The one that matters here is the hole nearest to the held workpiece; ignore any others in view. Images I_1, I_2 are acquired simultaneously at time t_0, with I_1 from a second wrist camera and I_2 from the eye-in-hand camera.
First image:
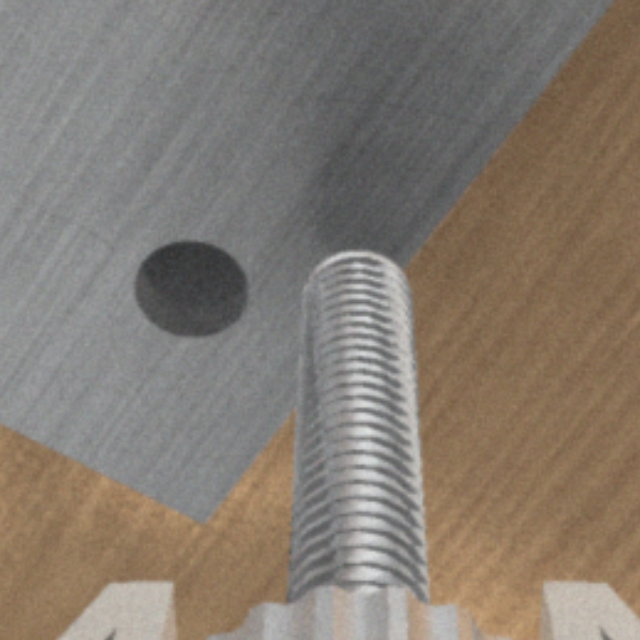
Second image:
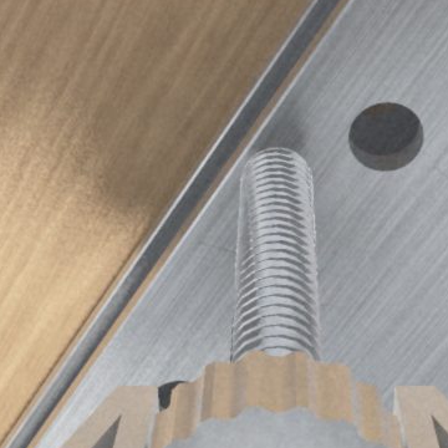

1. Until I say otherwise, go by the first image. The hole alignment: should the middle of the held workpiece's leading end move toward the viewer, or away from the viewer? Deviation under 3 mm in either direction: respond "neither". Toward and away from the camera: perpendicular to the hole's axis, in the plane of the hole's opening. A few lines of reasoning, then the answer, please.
The first image: tip at (357, 295), hole at (191, 290)
The second image: tip at (276, 177), hole at (386, 137)
Let g be the gap along the axis, d the offset away from the first image's camera, and s the offset to the right in the first image
s ≈ 15.2 mm
In the first image it looks -1.8 mm out along the axis: 0.54 g + 0.84 d - 0.07 s = -1.8
In the second image it looks 2.0 mm out along the axis: 0.41 g - 0.86 d - 0.31 s = 2.0
Solving: g = 6.2 mm, d = -4.9 mm
So: away
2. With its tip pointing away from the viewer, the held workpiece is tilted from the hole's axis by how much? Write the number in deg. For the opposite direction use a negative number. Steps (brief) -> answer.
If it were straight, the held workpiece would be seen about 32° from end-on
It's seen about 30° from end-on
Its back end leans 32 - 30 = 2° toward the viewer, so its tip points away from the viewer
So: 2
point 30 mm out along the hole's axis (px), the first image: (159, 492)
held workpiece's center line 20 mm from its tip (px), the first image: (357, 420)
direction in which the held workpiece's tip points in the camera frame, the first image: [0.00, -0.45, 0.89]
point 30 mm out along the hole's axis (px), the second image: (409, 239)
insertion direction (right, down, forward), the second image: [0.00, -0.41, 0.91]
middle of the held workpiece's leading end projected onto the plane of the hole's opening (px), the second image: (276, 158)
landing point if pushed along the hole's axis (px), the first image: (357, 259)
